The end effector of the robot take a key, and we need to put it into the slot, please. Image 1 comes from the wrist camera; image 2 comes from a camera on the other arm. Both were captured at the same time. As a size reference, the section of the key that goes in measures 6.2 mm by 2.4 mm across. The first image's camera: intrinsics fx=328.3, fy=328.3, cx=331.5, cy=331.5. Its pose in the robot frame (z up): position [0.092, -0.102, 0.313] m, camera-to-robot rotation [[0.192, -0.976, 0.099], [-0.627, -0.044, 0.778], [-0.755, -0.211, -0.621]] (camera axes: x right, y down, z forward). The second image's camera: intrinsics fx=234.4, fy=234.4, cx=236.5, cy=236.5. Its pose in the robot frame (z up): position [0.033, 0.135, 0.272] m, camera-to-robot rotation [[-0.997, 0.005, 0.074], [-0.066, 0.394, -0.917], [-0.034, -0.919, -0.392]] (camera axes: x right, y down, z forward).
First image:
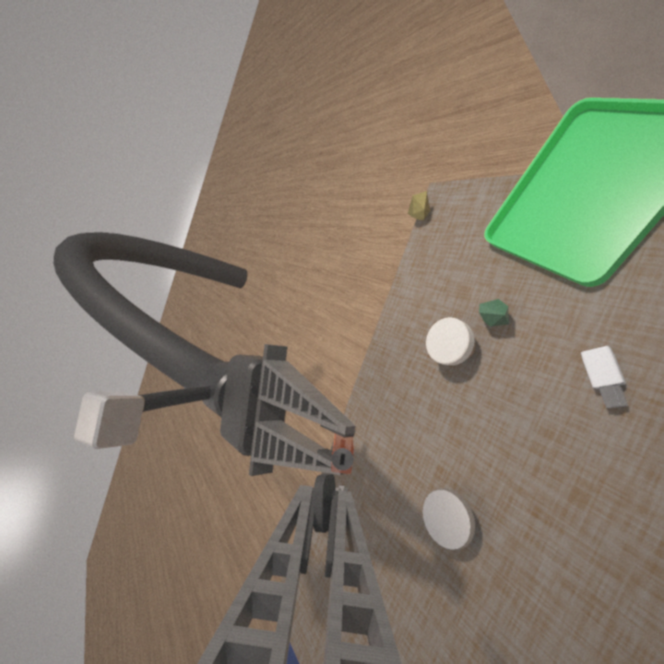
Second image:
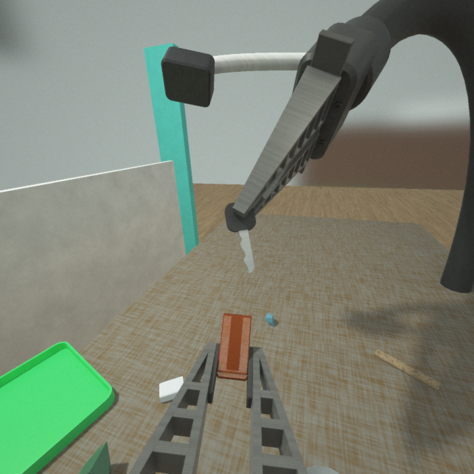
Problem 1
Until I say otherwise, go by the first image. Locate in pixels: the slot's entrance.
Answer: [342, 459]
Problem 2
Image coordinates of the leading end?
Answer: [345, 490]
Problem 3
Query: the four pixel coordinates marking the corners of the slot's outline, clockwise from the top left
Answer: [340, 453], [345, 453], [344, 465], [339, 464]
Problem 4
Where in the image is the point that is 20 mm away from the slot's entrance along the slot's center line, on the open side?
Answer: [342, 473]
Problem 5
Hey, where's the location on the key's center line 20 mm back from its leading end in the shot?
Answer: [335, 495]
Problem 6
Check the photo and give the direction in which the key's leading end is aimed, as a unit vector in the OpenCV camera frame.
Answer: [0.25, 0.32, 0.91]
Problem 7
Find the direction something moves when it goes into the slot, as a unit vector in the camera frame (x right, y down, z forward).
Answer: [0.03, 0.04, 1.00]
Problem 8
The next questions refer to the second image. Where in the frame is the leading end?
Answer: [250, 272]
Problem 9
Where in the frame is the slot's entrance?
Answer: [237, 315]
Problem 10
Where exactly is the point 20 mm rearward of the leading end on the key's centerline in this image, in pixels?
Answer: [244, 240]
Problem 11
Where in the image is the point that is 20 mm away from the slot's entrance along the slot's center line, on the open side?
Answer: [240, 280]
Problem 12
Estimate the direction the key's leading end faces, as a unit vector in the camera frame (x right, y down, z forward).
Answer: [0.17, 0.97, -0.18]
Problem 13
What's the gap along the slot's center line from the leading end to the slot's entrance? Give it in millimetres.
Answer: 25.8 mm
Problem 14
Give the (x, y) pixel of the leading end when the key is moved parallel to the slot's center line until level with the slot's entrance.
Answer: [246, 317]
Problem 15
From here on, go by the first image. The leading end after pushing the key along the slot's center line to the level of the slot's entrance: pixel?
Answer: [345, 469]
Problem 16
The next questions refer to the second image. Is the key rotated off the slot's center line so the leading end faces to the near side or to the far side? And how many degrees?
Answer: 15° to the far side
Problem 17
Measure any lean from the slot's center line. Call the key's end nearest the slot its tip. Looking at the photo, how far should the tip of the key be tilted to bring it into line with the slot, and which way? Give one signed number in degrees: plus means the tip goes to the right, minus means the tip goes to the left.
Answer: -15°
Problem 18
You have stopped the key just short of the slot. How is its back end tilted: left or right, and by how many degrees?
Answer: Left, 15°
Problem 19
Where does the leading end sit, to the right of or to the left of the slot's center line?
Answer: right
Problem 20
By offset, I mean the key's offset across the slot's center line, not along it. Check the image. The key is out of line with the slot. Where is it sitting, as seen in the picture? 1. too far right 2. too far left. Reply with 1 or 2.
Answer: 1
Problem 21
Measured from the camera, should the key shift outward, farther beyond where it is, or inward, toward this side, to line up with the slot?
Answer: Inward
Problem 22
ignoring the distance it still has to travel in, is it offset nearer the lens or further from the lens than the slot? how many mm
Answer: further from the lens, 2.2 mm
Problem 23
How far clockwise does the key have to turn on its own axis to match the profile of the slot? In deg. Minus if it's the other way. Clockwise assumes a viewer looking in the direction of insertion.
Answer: 8
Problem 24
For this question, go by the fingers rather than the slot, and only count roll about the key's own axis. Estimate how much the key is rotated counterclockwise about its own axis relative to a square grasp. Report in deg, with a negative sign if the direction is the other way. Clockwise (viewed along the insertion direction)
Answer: 6
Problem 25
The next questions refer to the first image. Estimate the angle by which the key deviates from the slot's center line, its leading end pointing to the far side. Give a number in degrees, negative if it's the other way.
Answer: 17
